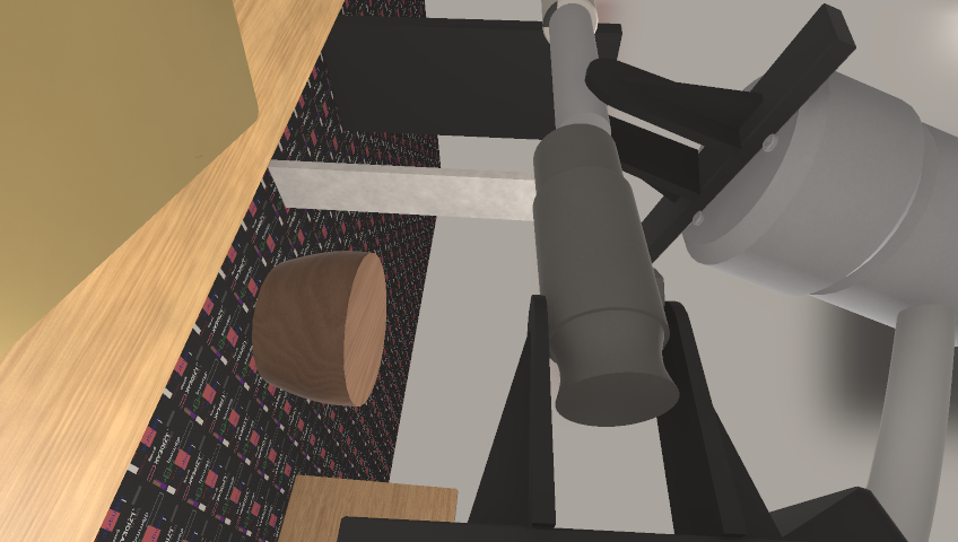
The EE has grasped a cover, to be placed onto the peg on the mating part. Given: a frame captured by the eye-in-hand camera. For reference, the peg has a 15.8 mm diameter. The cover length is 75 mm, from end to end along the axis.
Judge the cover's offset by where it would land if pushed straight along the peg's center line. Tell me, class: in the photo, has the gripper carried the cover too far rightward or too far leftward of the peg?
It has carried it too far leftward.
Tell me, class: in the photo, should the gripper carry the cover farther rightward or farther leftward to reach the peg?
It should carry it farther rightward.
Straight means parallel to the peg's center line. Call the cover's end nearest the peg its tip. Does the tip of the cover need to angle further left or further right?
Further right
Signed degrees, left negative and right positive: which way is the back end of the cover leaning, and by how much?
+3°
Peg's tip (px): [583, 135]
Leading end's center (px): [574, 157]
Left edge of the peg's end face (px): [556, 140]
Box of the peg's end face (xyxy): [556, 112, 611, 157]
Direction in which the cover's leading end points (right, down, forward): [0.00, -0.77, 0.63]
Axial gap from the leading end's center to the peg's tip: 0.0086 m
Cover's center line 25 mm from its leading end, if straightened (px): [580, 220]
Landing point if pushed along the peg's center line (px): [572, 139]
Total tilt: 3°
